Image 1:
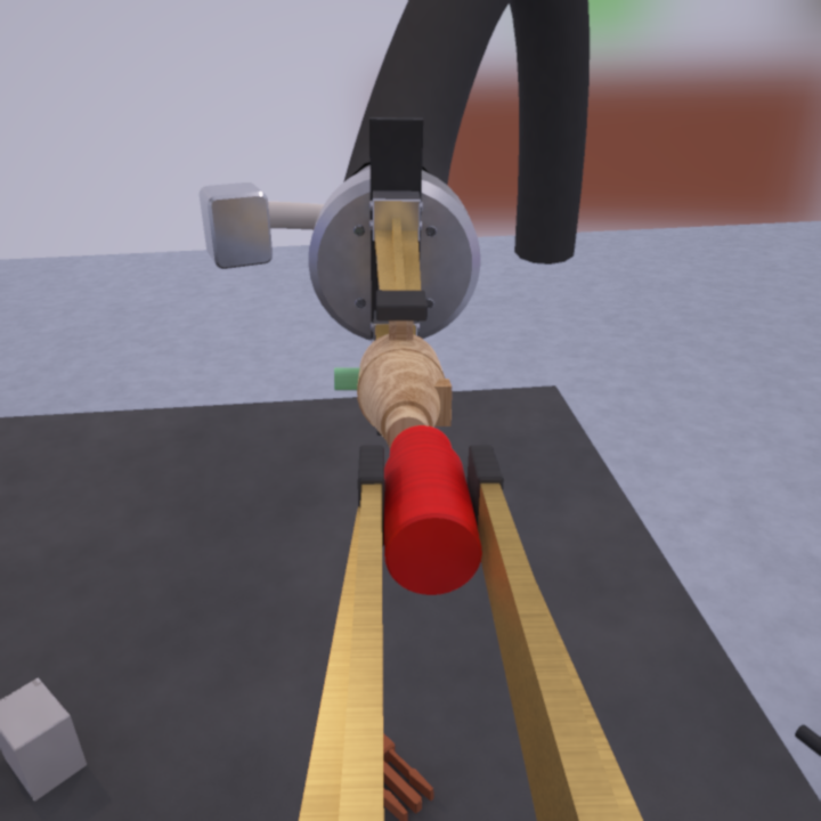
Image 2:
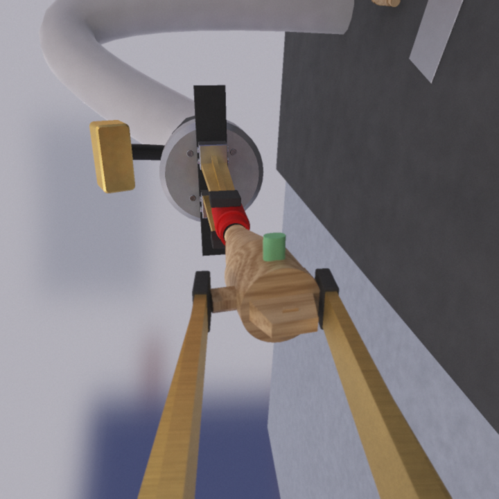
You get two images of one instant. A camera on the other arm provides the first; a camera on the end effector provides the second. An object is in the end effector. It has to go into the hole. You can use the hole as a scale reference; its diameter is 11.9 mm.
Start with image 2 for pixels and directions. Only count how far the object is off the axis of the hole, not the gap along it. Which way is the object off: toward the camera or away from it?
Toward the camera, 2.8 mm.
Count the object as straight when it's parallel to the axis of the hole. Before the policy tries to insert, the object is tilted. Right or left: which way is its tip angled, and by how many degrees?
Left, 6 degrees
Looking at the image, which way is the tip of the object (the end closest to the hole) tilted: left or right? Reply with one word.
left
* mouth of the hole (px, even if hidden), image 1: (421, 453)
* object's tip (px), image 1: (408, 437)
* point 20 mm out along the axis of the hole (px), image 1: (416, 419)
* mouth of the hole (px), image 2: (235, 234)
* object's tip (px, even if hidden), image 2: (236, 235)
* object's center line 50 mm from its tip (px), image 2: (266, 283)
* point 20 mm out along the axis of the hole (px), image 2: (240, 250)
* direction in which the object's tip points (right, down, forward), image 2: [-0.25, -0.37, 0.89]
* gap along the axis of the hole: 8.1 mm
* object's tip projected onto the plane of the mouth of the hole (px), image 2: (234, 229)
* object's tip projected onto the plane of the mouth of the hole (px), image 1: (409, 451)
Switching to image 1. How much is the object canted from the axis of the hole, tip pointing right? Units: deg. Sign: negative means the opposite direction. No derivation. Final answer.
1
